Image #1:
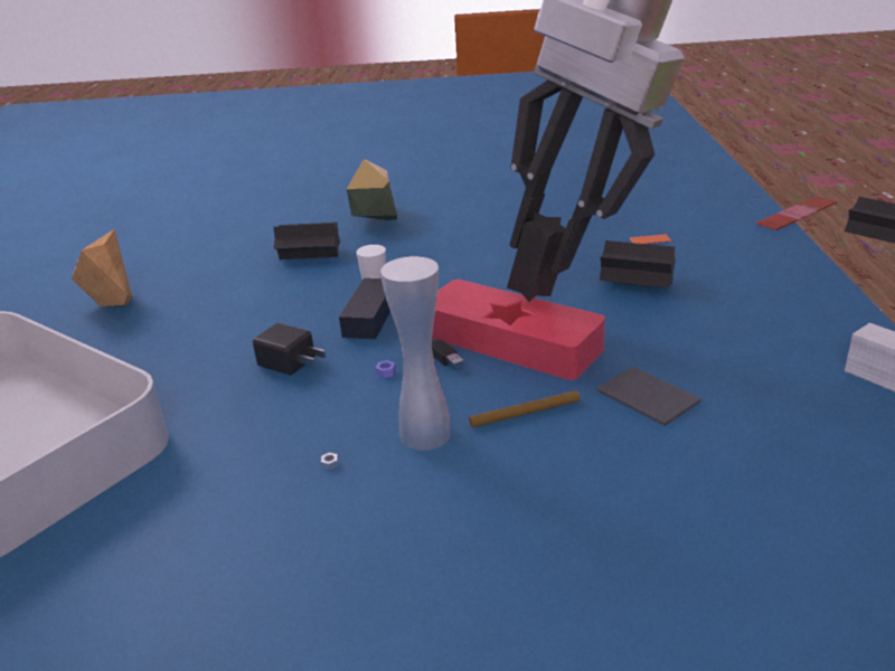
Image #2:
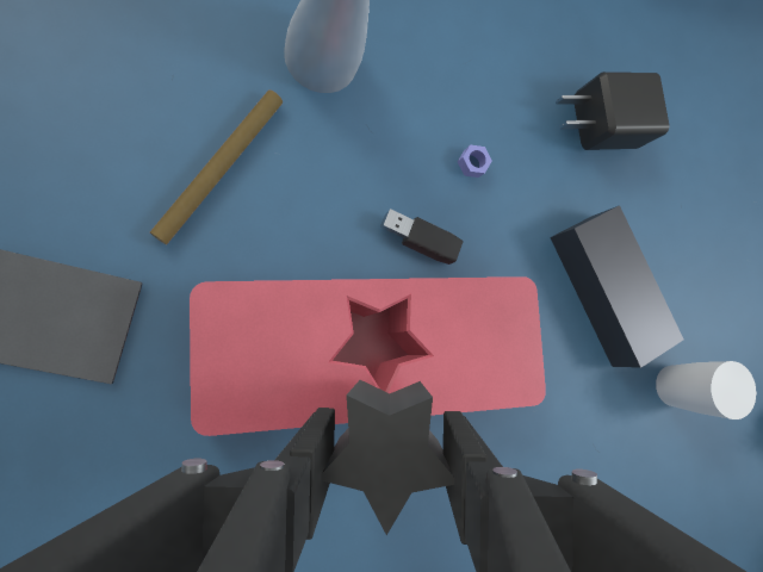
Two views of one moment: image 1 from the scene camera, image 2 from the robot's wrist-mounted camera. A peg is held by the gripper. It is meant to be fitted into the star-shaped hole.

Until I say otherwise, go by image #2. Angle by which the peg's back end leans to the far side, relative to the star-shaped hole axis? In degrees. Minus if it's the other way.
-16.4
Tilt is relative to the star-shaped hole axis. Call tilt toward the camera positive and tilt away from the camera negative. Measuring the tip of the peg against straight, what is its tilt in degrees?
-16.4°
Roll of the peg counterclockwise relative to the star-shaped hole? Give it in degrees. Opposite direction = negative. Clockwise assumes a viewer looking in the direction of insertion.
-4.3
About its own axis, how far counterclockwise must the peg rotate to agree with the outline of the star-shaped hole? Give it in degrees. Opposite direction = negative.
+4.3
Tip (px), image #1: [528, 288]
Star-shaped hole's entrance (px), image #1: [508, 312]
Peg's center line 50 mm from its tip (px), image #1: [544, 234]
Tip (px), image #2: [389, 422]
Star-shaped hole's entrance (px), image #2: [381, 341]
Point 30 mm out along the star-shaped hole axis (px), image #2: [406, 339]
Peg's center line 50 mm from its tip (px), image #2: [388, 450]
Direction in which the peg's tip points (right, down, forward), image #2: [0.02, 0.11, 0.99]
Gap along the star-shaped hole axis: 0.0075 m
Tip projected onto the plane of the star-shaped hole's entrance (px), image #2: [383, 419]
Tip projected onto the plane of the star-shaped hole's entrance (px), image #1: [528, 296]
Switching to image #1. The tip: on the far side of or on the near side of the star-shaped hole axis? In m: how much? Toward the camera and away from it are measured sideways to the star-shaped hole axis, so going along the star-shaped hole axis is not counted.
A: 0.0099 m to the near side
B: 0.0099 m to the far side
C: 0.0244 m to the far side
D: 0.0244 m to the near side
C
